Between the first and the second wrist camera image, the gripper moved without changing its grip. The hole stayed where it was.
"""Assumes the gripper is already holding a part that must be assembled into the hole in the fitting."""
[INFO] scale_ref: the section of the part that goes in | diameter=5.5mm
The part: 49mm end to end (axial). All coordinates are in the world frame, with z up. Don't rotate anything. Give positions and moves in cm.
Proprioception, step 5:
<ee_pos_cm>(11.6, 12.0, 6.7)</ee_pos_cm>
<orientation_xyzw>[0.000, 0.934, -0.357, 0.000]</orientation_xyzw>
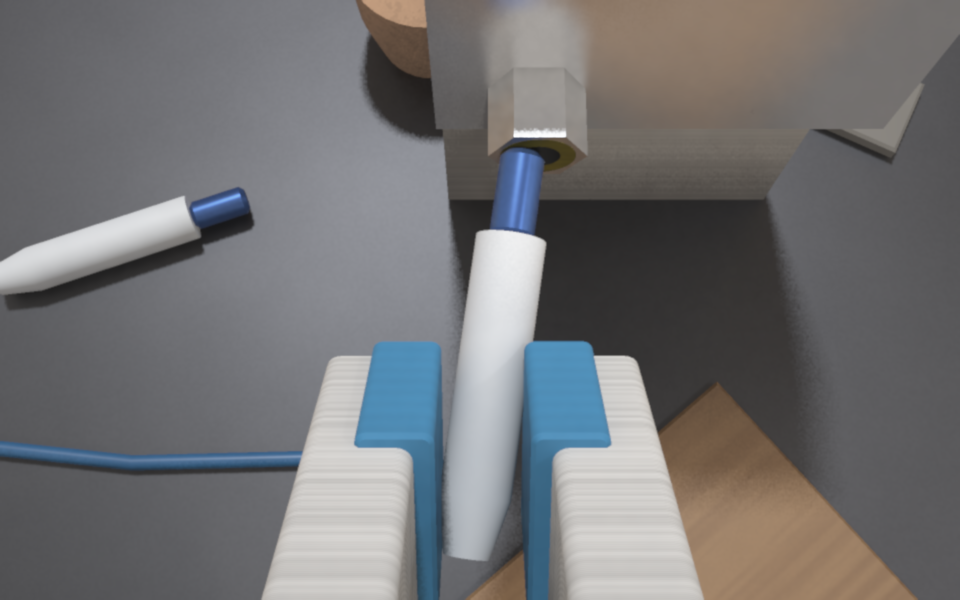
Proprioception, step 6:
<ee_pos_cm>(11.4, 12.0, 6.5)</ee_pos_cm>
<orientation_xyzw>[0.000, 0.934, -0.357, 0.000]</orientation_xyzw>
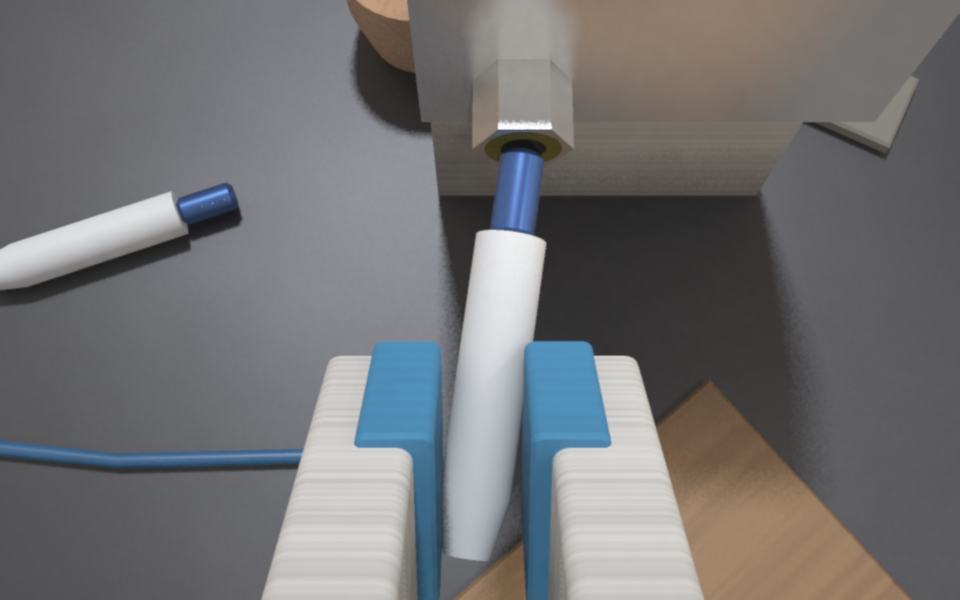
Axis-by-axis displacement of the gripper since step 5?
(-0.2, 0.0, -0.2)
